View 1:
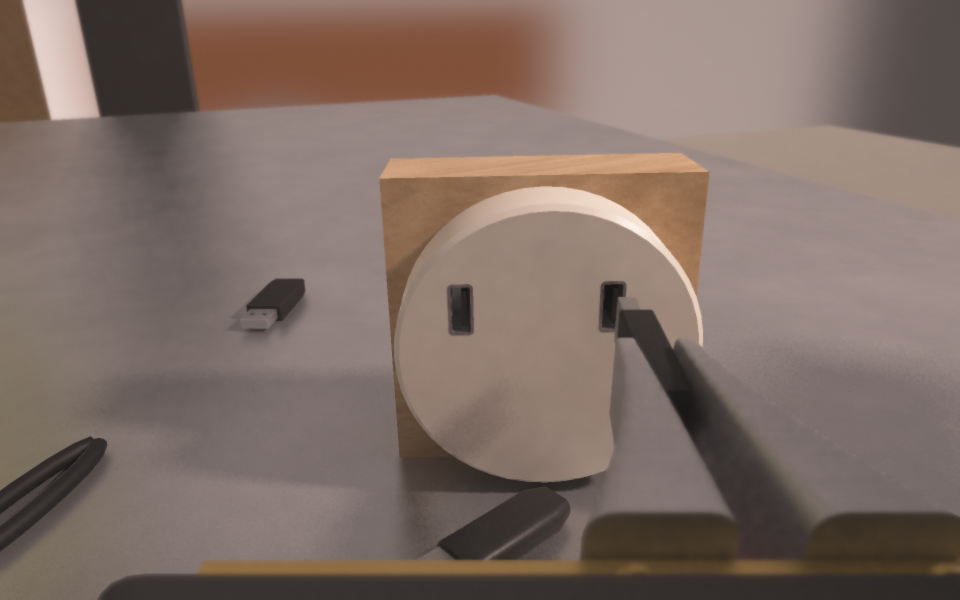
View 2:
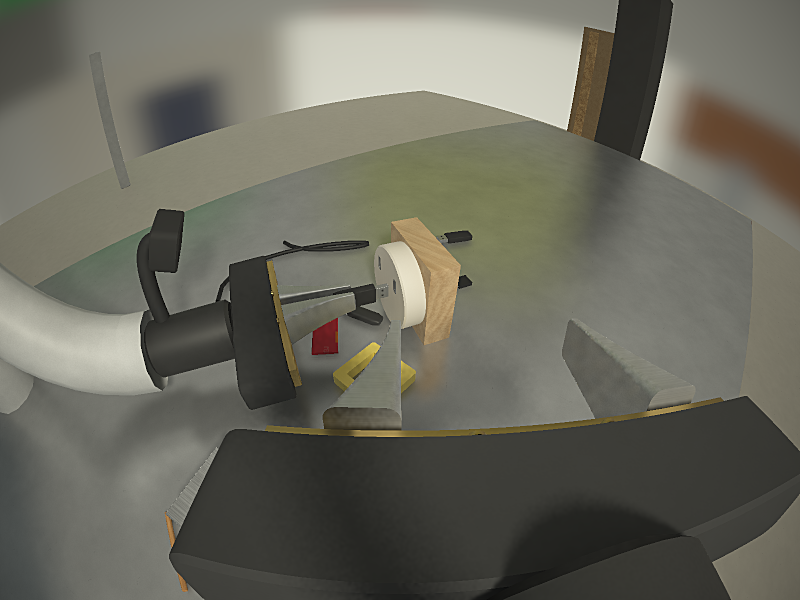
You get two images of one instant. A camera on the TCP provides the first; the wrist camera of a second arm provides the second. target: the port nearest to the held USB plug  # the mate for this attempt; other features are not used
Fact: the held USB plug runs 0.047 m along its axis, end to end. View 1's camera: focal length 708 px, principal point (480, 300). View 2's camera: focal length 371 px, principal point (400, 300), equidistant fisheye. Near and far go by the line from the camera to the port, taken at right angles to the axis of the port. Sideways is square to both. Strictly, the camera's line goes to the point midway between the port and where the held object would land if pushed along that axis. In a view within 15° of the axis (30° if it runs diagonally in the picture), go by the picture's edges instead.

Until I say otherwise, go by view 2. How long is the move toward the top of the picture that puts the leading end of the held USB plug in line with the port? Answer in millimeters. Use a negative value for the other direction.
1.5

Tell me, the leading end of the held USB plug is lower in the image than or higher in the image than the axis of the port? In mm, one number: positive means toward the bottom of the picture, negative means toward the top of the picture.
1.5

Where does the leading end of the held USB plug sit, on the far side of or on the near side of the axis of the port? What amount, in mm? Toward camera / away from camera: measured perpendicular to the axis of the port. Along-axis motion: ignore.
Near side, 1.0 mm

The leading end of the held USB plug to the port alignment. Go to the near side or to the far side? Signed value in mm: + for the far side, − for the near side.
1.0

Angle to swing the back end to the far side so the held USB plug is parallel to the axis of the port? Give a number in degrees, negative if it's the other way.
-2
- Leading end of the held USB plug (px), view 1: (624, 319)
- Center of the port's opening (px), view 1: (612, 307)
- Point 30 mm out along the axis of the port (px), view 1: (638, 361)
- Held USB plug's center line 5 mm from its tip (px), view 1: (628, 328)
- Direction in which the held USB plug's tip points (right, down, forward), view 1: [0.03, -0.38, 0.92]
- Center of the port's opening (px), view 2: (394, 286)
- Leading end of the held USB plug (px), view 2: (387, 289)
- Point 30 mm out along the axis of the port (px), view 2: (362, 294)
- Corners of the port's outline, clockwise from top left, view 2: (393, 279), (395, 282), (395, 293), (393, 290)
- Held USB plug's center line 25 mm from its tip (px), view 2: (360, 296)
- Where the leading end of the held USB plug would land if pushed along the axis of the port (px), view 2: (395, 288)
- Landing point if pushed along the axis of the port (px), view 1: (619, 308)

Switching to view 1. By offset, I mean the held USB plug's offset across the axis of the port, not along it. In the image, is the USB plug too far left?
No

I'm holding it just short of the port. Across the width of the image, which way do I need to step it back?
To the left.
